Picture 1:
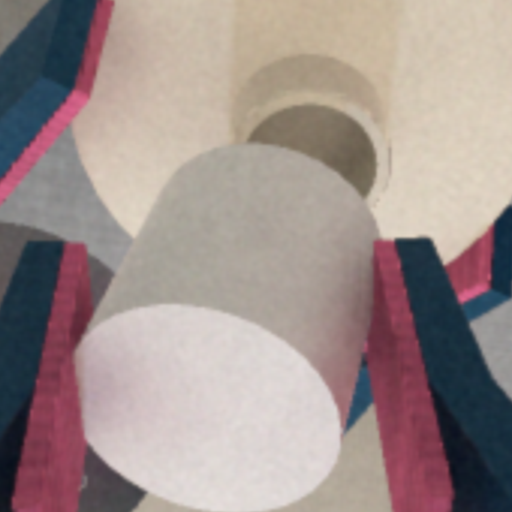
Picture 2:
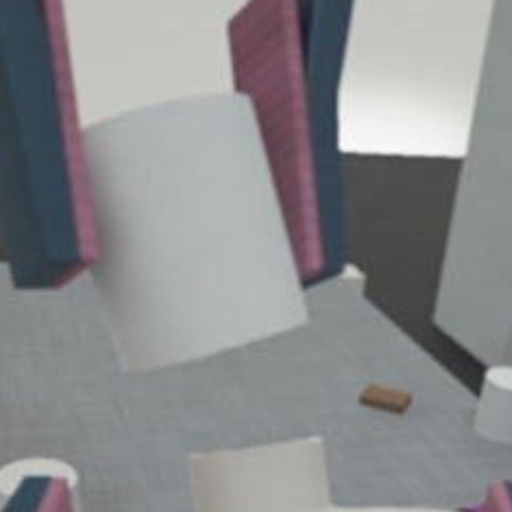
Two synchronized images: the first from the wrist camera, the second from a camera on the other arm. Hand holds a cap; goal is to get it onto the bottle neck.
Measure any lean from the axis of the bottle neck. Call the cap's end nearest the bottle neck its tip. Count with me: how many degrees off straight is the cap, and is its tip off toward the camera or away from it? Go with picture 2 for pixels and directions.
9 degrees, away from the camera.

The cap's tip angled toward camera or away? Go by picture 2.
away

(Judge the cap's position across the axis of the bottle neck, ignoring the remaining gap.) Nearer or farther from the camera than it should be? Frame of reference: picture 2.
nearer

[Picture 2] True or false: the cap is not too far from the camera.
True

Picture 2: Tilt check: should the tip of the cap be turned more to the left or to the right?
left
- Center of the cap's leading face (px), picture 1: (266, 246)
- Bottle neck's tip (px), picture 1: (309, 167)
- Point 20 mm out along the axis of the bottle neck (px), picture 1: (311, 253)
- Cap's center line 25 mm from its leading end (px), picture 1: (212, 390)
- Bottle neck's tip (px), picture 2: (254, 445)
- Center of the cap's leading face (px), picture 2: (217, 347)
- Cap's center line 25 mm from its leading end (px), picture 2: (160, 161)
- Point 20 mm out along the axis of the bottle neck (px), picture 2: (234, 311)
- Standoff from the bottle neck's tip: 14.7 mm
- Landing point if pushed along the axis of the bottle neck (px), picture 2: (233, 449)
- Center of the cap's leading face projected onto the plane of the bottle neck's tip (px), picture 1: (268, 184)

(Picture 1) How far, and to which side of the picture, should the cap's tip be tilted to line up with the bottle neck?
12° to the left

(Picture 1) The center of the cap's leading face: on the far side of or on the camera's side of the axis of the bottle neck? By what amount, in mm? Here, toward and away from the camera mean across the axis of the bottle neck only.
Far side, 2.4 mm
